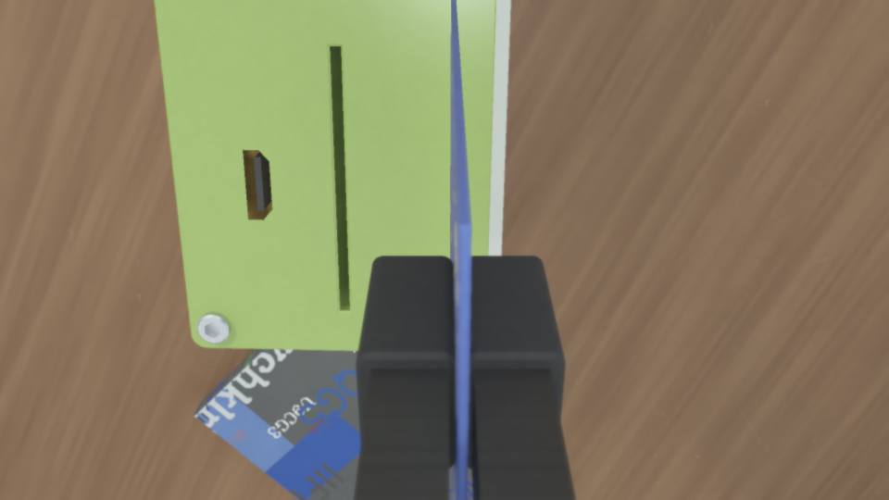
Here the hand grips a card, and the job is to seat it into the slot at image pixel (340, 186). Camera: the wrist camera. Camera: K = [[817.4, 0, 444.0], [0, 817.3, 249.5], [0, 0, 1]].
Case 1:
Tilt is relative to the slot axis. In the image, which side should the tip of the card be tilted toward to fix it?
Right
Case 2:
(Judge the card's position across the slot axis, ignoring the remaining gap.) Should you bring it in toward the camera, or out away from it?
Out away from it
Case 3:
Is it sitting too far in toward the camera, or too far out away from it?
Too far in toward the camera
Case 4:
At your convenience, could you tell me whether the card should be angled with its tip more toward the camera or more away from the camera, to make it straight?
Away
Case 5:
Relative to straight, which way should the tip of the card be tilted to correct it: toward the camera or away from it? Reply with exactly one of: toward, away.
away
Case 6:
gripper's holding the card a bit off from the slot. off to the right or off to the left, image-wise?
to the right
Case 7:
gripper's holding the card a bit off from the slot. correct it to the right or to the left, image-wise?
to the left
